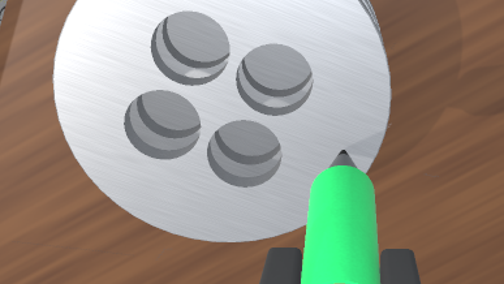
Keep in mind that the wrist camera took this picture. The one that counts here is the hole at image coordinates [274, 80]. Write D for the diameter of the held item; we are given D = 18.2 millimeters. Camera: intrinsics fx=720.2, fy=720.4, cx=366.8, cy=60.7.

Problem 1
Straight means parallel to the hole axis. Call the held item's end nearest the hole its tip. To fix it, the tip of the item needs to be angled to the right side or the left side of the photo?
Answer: It needs to be angled to the left side.
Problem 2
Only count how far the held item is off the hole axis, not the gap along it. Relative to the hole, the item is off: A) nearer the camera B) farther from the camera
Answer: B
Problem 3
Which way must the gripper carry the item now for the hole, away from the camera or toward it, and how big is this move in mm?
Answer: Toward the camera, 23 mm.
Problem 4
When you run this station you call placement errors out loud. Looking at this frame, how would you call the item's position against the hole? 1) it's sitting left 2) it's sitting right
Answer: 2
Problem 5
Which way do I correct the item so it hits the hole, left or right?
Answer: left
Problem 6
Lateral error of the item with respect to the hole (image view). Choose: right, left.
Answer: Right
